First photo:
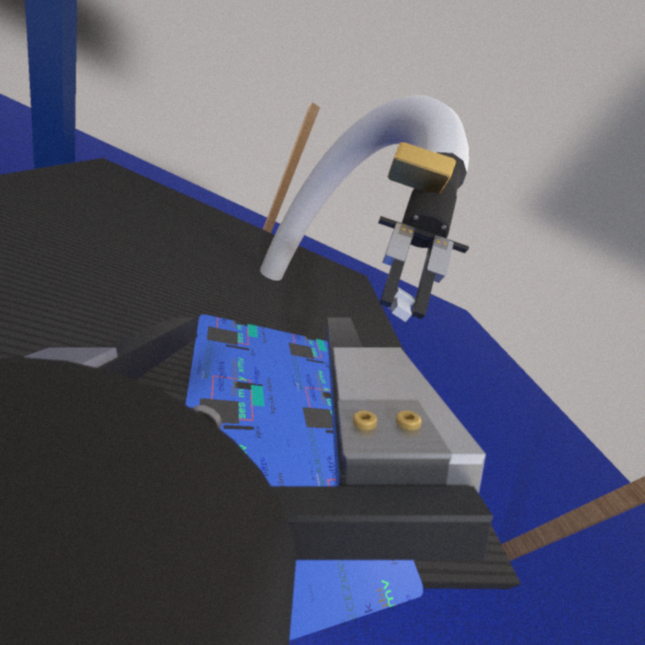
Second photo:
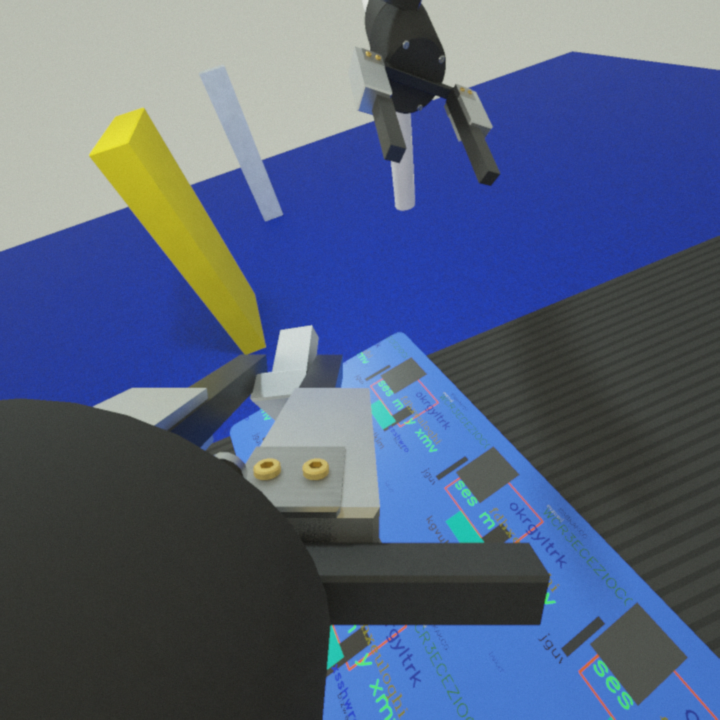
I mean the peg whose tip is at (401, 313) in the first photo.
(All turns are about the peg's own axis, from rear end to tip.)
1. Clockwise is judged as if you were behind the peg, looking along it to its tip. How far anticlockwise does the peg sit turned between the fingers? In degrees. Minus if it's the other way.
13.4
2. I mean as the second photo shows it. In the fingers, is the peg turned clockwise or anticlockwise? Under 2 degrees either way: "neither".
Anticlockwise
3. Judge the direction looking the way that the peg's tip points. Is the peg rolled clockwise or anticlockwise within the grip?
Anticlockwise
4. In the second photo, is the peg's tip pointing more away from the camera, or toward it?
Away
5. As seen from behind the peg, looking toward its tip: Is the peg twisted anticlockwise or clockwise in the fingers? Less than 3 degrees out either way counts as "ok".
Anticlockwise
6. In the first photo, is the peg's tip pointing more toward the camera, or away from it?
Toward
